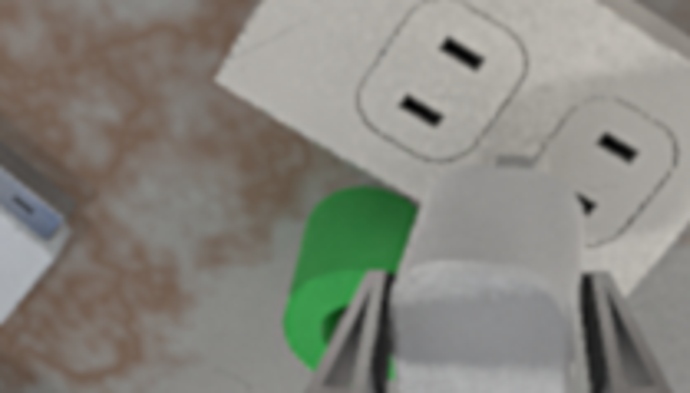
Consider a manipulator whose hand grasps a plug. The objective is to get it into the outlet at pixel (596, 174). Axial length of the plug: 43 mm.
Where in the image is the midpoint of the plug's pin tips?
[516, 188]
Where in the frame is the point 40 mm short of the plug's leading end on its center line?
[483, 341]
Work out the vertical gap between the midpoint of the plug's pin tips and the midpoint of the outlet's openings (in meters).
0.0044 m
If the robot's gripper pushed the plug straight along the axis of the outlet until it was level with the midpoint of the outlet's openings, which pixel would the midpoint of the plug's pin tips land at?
[514, 176]
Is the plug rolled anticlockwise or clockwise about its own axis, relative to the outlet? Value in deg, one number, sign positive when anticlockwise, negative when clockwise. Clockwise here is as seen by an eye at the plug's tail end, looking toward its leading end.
34
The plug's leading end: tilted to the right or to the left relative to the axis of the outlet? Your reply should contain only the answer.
right
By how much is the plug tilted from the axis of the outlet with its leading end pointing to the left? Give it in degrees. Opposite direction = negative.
-11
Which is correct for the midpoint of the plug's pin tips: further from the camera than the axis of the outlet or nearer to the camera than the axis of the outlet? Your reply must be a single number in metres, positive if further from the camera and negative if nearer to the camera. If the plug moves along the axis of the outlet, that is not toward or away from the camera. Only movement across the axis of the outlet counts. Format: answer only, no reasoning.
-0.0028
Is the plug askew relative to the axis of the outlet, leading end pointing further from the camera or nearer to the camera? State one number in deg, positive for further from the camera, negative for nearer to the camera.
-2
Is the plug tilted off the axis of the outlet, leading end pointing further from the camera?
no
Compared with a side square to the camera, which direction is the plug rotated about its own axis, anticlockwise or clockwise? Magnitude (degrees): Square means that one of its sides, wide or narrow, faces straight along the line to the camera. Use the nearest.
anticlockwise, 9°
